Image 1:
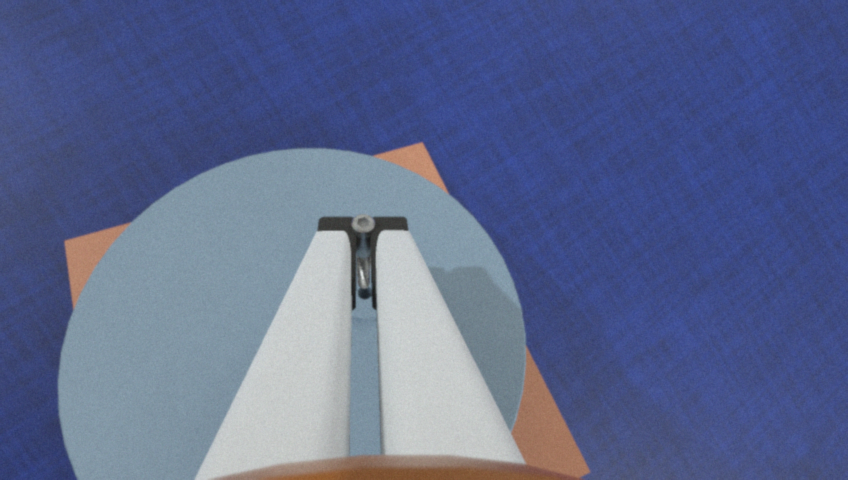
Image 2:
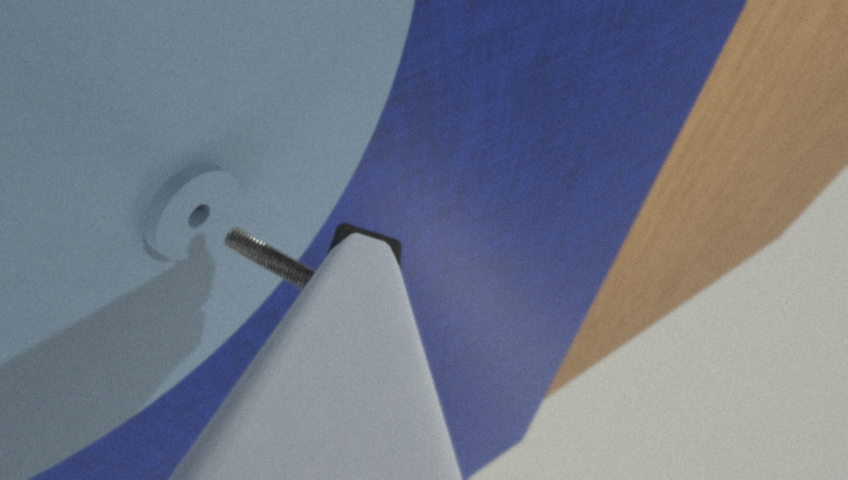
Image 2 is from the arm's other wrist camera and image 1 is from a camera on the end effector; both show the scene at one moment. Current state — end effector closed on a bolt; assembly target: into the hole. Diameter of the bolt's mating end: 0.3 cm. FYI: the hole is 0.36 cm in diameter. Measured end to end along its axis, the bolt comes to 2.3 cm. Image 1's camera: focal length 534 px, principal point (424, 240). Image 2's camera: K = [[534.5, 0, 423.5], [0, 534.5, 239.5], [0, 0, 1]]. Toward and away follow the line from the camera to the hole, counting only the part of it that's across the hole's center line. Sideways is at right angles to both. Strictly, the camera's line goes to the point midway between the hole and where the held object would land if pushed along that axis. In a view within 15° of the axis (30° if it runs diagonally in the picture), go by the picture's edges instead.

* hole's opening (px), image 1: (364, 292)
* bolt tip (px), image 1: (363, 283)
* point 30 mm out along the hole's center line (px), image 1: (363, 231)
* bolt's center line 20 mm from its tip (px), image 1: (363, 232)
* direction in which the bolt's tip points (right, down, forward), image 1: [-0.09, 0.59, 0.80]
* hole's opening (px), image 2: (200, 216)
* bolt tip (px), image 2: (231, 236)
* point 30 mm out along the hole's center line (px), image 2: (386, 344)
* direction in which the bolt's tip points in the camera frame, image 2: [-0.87, -0.47, 0.13]
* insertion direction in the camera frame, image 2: [-0.83, -0.51, 0.24]
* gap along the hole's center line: 5.4 mm
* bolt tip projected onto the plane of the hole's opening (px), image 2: (200, 215)
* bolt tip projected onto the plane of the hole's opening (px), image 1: (364, 292)
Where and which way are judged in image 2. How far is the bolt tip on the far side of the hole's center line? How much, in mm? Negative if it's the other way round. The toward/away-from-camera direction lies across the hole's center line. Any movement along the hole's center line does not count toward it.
-0.1
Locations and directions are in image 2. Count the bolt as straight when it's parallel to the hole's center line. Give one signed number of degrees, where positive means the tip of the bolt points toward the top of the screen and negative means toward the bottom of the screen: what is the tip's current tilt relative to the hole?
-5
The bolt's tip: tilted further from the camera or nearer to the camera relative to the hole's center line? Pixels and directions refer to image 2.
nearer
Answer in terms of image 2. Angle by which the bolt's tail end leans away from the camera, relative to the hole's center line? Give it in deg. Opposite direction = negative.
6
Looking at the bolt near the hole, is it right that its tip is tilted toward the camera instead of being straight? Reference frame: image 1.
Yes
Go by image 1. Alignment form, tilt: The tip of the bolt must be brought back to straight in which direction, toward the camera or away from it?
The tip must be brought back 8° away from the camera.
